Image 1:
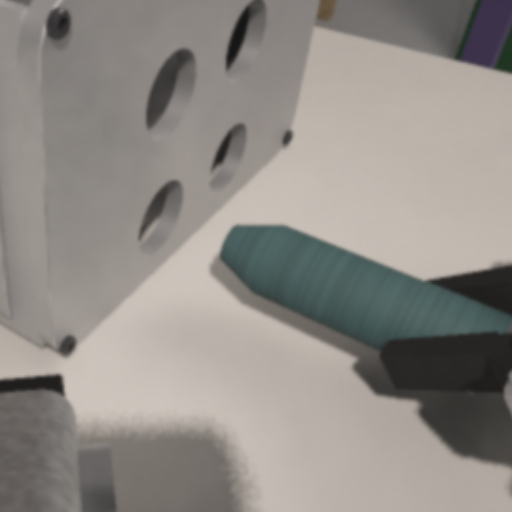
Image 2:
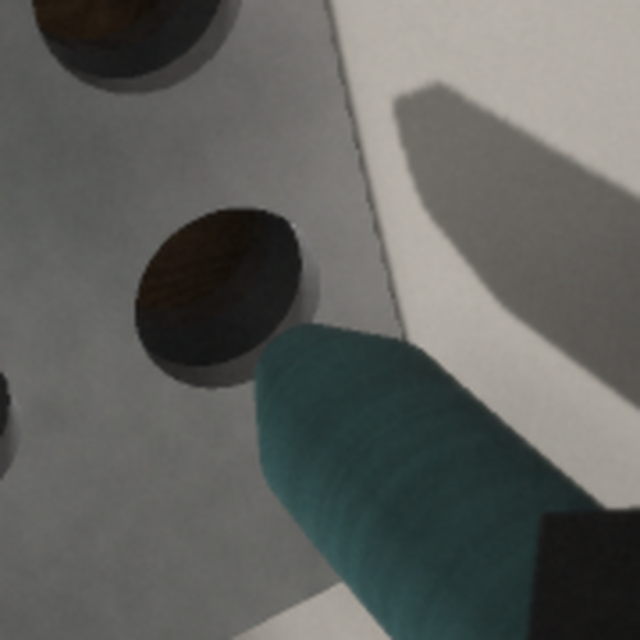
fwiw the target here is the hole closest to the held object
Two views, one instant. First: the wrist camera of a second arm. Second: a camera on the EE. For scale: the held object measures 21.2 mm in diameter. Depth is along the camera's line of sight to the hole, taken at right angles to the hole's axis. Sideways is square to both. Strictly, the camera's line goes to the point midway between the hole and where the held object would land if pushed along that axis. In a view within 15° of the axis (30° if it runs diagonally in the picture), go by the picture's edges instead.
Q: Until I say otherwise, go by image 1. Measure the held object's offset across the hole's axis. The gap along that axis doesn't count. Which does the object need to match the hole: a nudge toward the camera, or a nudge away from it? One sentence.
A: It needs a nudge toward the camera.

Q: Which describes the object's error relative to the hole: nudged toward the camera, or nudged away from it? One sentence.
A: It's nudged away from the camera.

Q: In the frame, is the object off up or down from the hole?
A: up

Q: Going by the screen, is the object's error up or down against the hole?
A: The error is up on the screen.

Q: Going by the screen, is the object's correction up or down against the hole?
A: The correction is down on the screen.
